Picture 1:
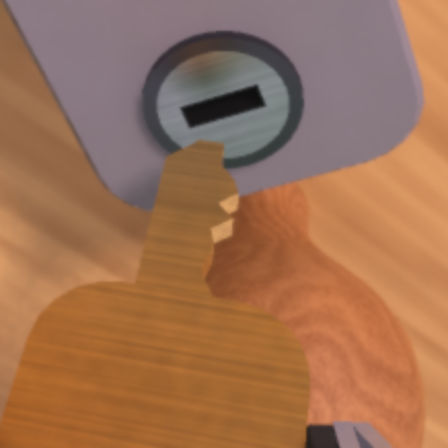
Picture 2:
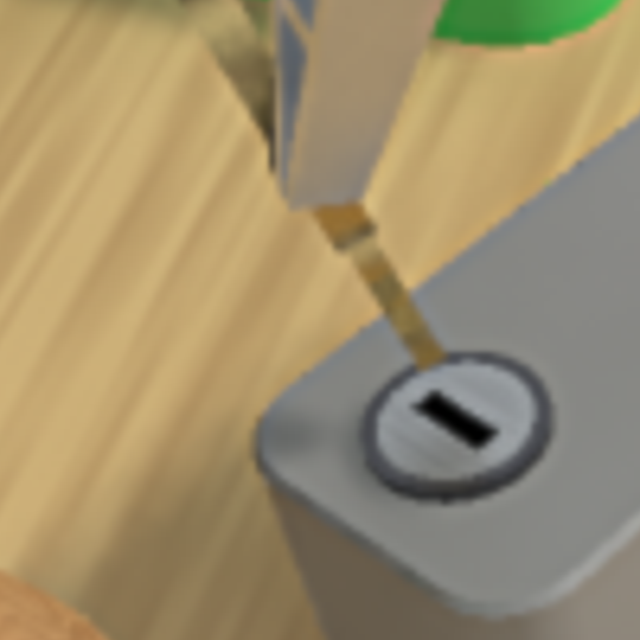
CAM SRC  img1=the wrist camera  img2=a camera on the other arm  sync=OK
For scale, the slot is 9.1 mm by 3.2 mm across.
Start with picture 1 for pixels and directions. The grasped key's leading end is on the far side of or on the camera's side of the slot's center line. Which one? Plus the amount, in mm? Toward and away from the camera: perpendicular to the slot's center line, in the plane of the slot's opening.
0 mm

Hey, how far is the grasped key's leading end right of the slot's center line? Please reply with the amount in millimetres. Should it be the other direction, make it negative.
-1

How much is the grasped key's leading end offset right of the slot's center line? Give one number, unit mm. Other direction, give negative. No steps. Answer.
-1

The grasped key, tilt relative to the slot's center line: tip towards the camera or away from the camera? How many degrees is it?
towards, 11°

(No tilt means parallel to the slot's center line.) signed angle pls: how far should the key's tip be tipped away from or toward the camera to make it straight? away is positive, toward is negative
+11°

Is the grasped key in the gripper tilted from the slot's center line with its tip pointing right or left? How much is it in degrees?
right, 10°

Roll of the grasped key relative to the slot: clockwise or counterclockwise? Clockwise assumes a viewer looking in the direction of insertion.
clockwise

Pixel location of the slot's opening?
(222, 106)

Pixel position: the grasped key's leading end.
(211, 149)

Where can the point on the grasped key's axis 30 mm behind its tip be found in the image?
(157, 415)

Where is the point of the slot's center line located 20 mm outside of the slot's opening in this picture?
(227, 229)

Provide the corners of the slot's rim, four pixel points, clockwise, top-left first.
(179, 107), (257, 83), (266, 105), (189, 128)

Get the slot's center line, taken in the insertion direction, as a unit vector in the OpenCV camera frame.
[0.05, -0.55, 0.83]

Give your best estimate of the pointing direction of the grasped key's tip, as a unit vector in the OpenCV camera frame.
[0.21, -0.70, 0.69]

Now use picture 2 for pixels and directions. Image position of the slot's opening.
(455, 420)

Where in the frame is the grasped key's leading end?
(430, 358)

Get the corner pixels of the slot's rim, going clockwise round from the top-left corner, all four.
(410, 408), (434, 388), (502, 432), (477, 452)

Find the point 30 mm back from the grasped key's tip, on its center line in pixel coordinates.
(269, 98)

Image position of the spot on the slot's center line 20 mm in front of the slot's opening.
(411, 261)

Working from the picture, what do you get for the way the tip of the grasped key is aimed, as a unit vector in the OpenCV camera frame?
[0.31, 0.64, 0.71]

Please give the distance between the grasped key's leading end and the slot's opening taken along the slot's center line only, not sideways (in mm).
7 mm

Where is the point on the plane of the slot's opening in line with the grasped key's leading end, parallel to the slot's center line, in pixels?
(445, 413)

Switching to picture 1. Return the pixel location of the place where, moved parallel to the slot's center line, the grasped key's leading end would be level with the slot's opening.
(210, 109)

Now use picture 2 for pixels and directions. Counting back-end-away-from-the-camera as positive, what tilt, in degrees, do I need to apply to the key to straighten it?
-7 degrees

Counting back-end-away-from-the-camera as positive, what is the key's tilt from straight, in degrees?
7 degrees
